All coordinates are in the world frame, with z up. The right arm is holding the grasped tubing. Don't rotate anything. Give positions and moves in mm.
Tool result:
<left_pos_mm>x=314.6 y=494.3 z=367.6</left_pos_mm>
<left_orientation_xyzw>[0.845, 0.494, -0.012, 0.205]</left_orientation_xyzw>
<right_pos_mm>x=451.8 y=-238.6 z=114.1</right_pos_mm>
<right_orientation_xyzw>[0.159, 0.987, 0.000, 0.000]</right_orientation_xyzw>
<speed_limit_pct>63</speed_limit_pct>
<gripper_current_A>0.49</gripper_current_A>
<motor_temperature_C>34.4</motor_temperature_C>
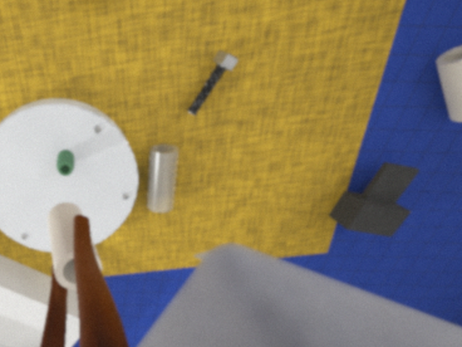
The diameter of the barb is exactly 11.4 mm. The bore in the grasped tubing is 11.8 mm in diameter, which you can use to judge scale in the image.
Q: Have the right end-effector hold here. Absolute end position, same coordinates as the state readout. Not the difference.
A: x=451.8 y=-238.6 z=114.1

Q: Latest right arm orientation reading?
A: [0.159, 0.987, 0.000, 0.000]
